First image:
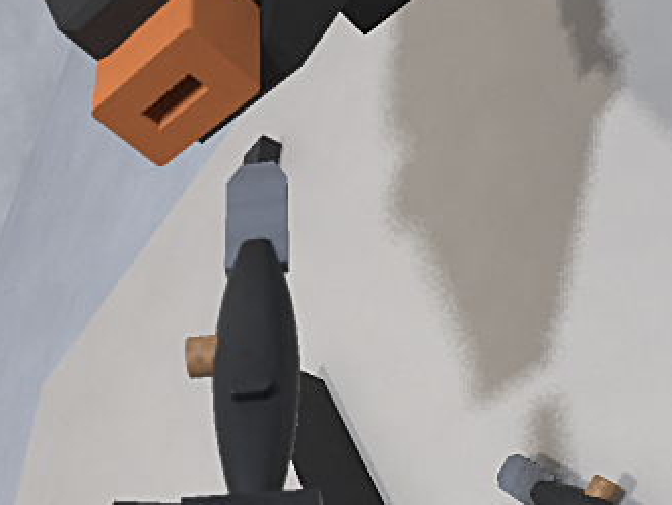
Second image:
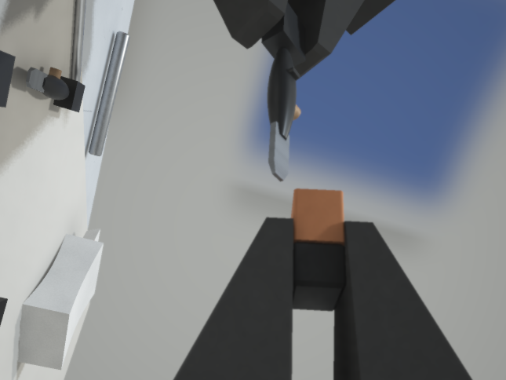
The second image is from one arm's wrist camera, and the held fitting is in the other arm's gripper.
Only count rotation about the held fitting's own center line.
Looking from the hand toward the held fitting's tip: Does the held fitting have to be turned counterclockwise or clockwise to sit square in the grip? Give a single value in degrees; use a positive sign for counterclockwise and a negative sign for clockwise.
-14
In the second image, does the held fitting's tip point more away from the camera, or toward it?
Toward
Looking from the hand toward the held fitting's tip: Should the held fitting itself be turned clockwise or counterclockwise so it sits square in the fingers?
Clockwise
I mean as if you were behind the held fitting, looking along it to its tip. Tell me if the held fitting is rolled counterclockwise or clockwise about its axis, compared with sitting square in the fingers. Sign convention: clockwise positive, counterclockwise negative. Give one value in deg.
-14
